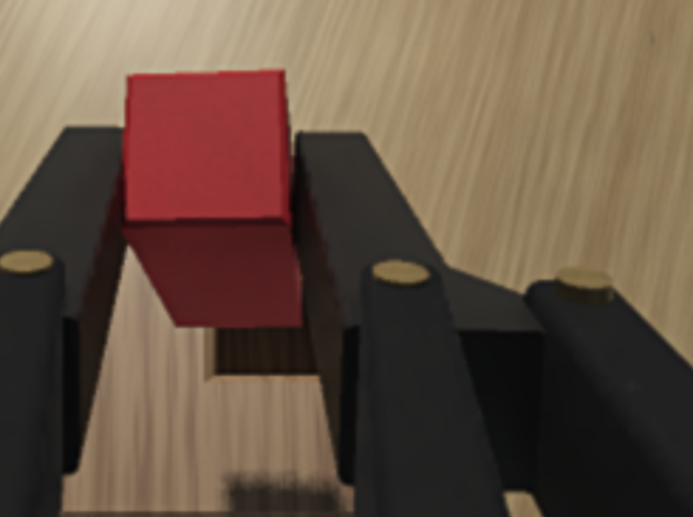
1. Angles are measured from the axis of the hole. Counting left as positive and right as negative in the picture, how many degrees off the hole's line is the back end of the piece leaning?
3°

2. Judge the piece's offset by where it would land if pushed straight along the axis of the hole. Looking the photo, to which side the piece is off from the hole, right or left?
Left

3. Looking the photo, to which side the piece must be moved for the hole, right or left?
Right

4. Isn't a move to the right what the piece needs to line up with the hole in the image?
Yes

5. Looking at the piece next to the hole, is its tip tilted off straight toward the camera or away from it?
Its tip is tilted off away from the camera.

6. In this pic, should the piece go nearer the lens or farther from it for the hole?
Farther
